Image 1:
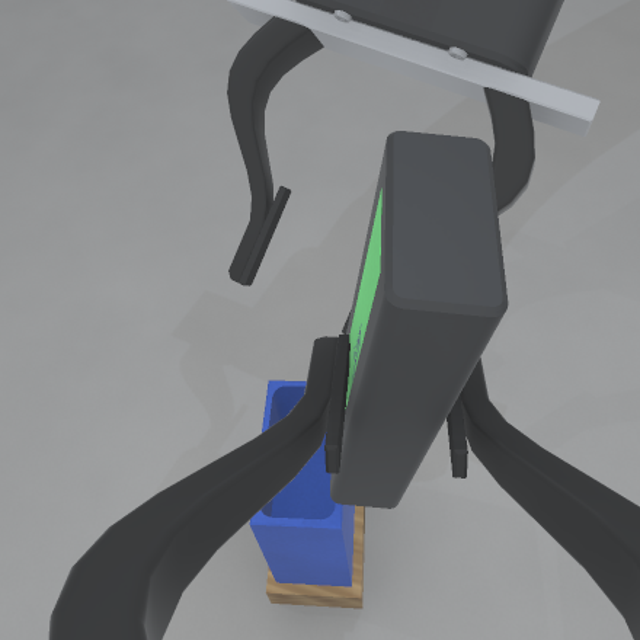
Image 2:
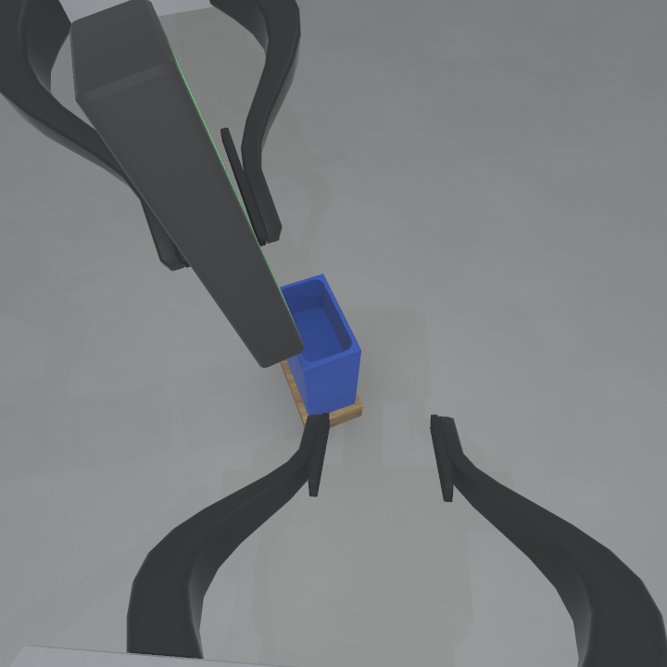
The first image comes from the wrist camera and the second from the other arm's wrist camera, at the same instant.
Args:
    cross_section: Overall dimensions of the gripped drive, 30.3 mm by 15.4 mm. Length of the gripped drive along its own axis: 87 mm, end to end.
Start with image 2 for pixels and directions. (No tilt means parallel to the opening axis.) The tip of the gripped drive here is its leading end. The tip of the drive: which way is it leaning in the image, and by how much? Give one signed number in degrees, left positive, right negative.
-9°
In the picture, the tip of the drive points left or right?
right
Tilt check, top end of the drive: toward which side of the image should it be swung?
Right
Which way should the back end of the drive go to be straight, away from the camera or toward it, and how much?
Toward the camera, 2 degrees.
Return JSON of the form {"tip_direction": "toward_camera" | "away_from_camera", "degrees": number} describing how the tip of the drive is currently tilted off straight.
{"tip_direction": "toward_camera", "degrees": 2}
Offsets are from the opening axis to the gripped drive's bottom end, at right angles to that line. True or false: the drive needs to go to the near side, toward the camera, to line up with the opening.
False
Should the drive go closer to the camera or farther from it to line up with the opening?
Farther
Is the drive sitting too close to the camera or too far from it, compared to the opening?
Too close
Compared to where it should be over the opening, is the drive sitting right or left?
left
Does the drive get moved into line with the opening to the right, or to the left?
right
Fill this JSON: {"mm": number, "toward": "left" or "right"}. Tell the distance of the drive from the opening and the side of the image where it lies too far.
{"mm": 15.0, "toward": "left"}
